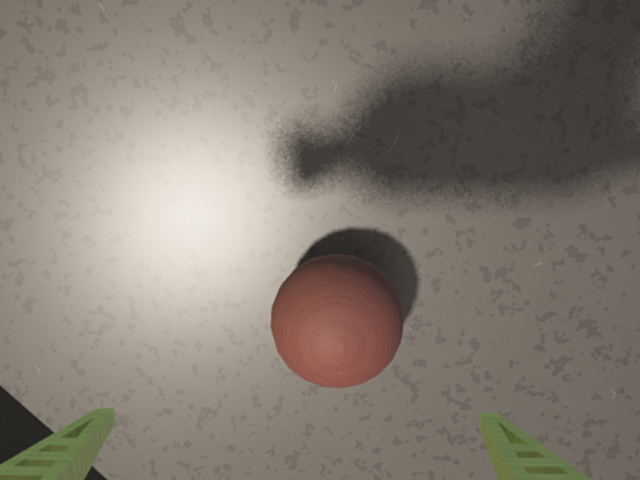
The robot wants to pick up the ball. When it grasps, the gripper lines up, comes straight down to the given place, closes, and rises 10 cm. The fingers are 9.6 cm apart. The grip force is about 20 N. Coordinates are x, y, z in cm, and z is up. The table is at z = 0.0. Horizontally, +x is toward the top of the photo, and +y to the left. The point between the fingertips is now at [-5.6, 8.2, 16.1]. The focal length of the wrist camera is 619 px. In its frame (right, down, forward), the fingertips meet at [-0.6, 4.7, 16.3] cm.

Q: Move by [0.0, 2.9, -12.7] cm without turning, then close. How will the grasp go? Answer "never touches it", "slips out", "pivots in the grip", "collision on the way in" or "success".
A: collision on the way in
